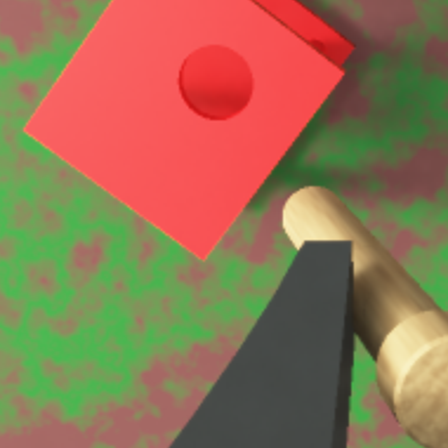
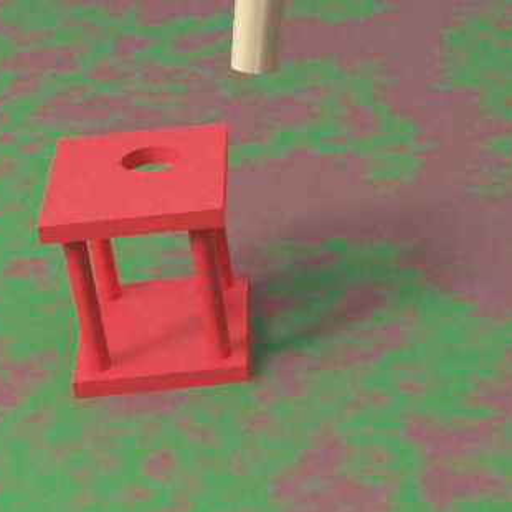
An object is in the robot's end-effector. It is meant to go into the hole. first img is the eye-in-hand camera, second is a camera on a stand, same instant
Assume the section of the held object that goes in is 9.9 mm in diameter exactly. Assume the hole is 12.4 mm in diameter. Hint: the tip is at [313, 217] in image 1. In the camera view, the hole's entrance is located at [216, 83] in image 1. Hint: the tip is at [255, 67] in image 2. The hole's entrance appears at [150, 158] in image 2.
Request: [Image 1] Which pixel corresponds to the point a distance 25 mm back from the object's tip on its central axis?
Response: [344, 256]

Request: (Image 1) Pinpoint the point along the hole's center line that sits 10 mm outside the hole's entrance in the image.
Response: [207, 91]

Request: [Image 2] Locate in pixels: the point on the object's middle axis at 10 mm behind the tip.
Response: [259, 18]

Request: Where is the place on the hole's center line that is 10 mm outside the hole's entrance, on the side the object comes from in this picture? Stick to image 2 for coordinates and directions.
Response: [142, 114]

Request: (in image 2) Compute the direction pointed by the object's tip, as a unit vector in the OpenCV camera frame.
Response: [-0.10, 0.91, 0.41]

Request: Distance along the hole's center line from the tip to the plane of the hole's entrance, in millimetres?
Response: 19.3 mm

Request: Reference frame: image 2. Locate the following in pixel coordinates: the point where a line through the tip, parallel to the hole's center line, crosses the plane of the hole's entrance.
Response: [267, 155]

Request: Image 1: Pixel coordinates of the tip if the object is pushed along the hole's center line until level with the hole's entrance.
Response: [322, 191]

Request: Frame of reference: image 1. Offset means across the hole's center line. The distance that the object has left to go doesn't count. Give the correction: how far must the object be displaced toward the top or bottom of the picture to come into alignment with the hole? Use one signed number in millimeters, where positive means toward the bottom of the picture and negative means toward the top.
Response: -18.2 mm

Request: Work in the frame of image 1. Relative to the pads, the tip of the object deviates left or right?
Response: left

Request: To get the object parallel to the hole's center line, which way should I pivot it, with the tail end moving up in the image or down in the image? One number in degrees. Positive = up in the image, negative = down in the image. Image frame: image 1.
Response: 0

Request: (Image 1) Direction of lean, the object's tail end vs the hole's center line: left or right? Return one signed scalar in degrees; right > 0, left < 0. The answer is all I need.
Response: 14

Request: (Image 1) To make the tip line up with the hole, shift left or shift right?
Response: left

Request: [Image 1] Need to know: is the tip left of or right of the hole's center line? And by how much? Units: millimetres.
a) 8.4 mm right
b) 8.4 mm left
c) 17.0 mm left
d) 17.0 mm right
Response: d

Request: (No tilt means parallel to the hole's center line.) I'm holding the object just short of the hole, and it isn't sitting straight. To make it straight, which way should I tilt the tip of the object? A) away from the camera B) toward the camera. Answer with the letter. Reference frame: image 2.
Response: A

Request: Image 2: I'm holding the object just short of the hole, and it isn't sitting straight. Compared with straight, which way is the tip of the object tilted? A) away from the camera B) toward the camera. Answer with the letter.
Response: B
